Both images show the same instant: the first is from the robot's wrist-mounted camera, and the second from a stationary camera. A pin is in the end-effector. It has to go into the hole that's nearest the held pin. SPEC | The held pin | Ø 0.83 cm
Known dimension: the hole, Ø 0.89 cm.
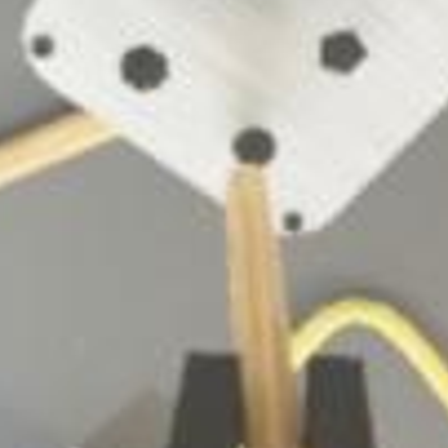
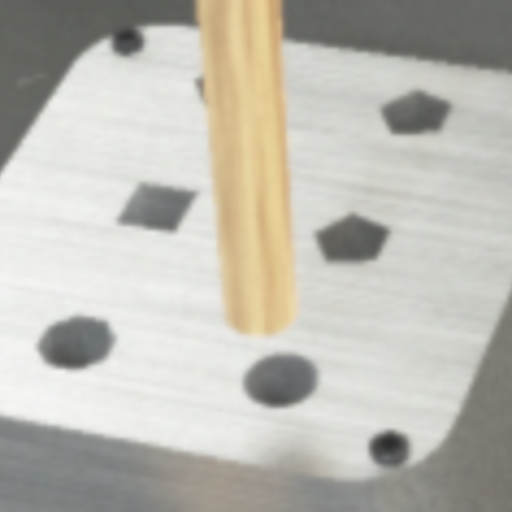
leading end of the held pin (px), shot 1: (246, 184)
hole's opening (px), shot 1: (254, 148)
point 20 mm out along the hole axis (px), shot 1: (254, 202)
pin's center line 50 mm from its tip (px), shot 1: (264, 356)
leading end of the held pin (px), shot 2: (260, 311)
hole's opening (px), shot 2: (281, 380)
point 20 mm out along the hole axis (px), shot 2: (262, 249)
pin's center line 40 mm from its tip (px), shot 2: (239, 16)
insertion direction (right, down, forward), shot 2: [0.09, 0.73, 0.68]
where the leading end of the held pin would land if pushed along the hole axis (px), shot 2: (271, 389)
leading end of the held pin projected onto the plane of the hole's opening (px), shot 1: (247, 152)
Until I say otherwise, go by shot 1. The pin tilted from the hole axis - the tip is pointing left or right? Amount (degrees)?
left, 3°
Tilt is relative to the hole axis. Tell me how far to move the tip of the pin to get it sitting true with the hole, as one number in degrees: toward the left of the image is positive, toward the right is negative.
-3°
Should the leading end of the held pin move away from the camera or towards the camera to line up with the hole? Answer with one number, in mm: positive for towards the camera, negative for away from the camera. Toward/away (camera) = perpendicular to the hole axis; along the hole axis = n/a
0.9
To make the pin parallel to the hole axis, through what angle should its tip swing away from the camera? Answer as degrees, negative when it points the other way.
1
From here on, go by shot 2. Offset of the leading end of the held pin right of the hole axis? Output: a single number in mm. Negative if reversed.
-1.2
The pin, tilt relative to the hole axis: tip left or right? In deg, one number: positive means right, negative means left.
-3
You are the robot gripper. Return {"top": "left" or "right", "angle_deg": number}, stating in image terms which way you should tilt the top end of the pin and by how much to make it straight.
{"top": "left", "angle_deg": 3}
